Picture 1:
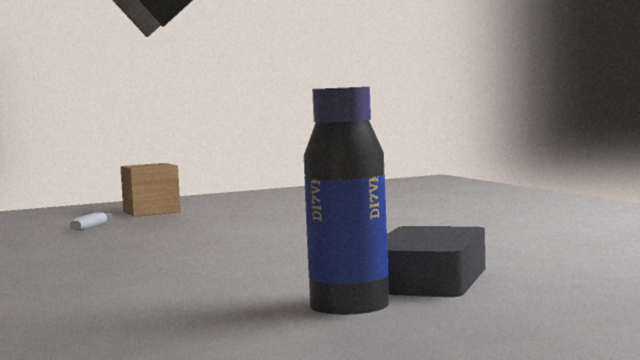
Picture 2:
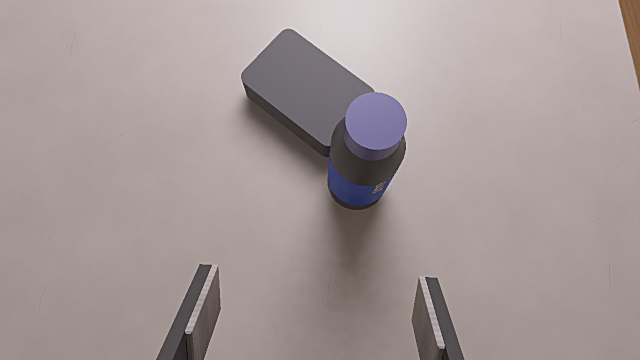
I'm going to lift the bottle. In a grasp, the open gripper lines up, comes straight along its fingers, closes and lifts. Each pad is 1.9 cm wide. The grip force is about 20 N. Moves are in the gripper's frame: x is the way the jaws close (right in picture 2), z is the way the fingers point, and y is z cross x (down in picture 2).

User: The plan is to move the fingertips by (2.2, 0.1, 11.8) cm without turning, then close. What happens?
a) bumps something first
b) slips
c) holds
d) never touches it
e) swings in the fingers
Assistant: c

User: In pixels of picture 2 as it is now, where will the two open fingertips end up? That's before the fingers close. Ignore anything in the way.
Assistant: (306, 159) and (421, 165)

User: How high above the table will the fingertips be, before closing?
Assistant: 5.2 cm

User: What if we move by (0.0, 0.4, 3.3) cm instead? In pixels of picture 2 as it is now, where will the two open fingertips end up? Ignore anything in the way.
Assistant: (239, 242) and (400, 252)

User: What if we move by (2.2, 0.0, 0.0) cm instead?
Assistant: (286, 290) and (481, 301)

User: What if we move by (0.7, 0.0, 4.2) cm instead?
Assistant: (260, 224) and (416, 233)
